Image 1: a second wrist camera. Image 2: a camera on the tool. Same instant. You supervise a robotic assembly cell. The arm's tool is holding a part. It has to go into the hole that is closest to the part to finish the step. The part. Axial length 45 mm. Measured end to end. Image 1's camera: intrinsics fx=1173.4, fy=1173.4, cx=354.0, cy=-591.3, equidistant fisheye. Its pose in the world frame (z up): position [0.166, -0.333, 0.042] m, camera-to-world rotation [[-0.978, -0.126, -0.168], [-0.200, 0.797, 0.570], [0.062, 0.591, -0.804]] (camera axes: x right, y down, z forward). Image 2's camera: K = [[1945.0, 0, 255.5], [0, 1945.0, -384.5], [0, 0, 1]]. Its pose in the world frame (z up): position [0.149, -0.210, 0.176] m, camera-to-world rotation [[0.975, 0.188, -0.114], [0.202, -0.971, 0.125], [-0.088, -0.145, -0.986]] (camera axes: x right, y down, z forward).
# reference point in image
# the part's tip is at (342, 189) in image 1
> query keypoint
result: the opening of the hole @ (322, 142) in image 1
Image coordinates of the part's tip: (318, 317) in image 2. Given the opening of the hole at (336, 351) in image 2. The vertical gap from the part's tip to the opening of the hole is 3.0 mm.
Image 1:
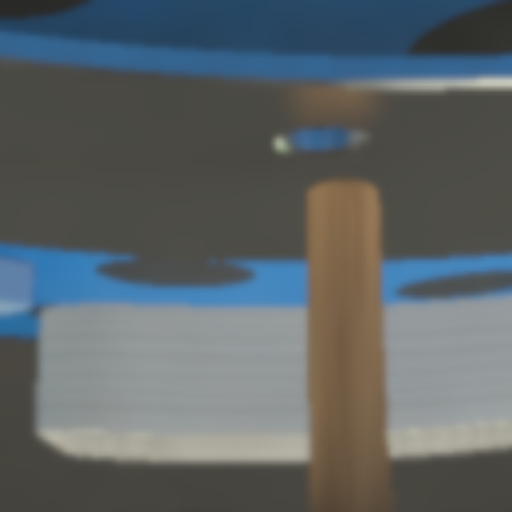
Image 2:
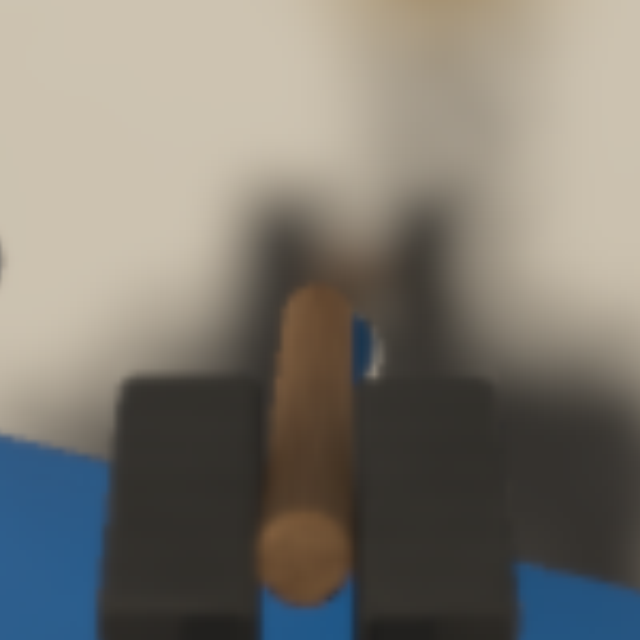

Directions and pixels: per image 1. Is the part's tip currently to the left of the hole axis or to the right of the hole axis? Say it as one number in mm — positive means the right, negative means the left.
1.3

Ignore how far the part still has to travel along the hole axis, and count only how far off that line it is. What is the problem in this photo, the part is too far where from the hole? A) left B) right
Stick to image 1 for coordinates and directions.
B

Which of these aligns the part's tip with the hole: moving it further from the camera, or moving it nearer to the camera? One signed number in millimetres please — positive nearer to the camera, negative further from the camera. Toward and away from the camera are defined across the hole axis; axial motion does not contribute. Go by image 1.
3.2

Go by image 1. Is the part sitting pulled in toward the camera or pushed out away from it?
Pushed out away from the camera, 3.2 mm.

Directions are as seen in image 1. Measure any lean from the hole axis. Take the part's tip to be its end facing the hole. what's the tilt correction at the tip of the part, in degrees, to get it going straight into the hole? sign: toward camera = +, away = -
+5°

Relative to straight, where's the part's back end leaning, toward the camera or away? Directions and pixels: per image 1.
It's leaning toward the camera.

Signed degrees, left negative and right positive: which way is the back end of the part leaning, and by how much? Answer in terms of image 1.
-2°

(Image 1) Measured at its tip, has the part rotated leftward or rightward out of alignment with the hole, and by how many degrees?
Rightward, 2°
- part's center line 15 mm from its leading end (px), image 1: (346, 369)
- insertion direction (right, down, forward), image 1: [-0.06, -0.59, 0.80]
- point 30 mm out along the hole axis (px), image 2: (314, 456)
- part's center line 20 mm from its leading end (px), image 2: (313, 406)
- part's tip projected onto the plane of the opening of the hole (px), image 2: (320, 309)
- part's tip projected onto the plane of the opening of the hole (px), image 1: (340, 153)

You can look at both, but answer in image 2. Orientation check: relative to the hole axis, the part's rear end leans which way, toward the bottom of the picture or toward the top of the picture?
down
